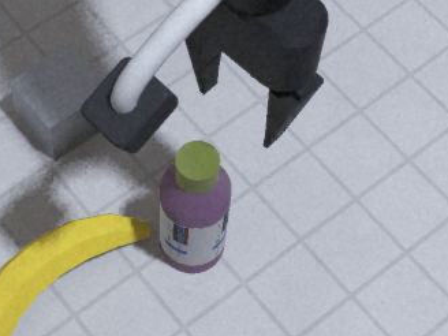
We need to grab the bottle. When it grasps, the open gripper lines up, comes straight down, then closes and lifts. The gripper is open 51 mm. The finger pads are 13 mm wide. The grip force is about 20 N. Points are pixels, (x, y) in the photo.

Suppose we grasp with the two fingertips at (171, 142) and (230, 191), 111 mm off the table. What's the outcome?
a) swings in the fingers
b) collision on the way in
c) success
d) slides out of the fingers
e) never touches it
c
